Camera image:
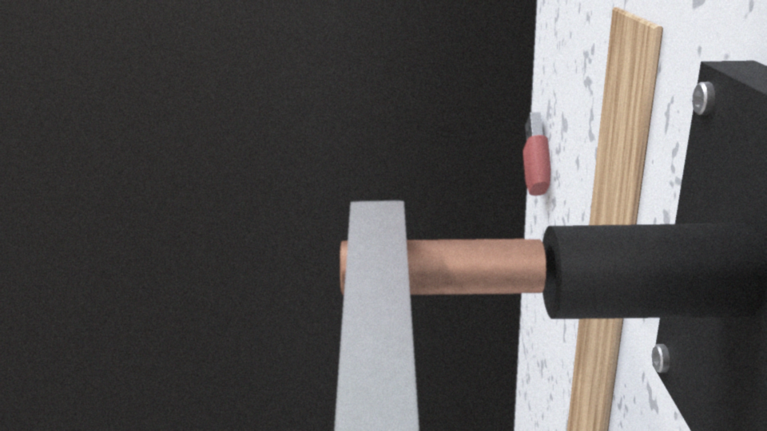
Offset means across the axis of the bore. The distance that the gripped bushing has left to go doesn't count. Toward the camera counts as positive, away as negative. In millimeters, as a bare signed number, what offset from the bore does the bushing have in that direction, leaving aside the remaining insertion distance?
7.0
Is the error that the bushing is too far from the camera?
No
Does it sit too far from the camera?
No.
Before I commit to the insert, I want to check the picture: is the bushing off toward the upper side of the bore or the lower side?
It's off toward the upper side in the picture.
